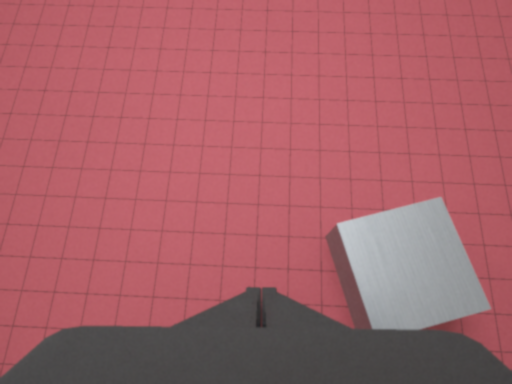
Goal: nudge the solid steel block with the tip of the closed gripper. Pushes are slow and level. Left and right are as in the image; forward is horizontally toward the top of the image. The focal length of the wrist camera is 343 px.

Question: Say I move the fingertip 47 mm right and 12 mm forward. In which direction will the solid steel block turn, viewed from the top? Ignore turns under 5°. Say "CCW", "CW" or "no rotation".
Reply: no rotation

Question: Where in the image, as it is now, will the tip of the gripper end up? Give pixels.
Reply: (376, 275)

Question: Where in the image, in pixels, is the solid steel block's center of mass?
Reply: (397, 268)
